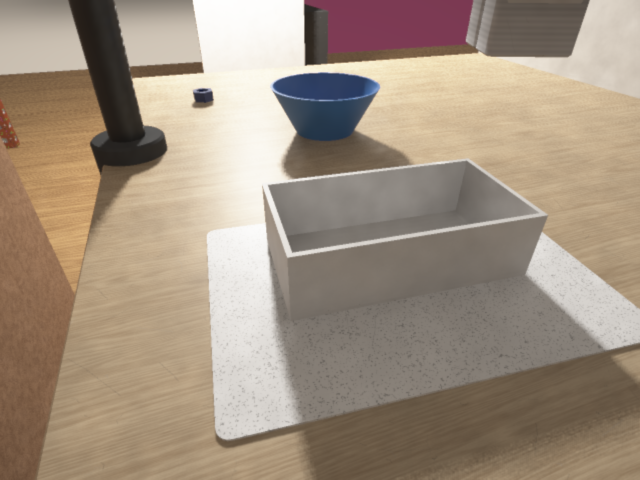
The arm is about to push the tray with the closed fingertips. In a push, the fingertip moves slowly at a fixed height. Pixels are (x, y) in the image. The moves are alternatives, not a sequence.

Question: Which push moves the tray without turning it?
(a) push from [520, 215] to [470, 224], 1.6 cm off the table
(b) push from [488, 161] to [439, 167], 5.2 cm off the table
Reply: (a)
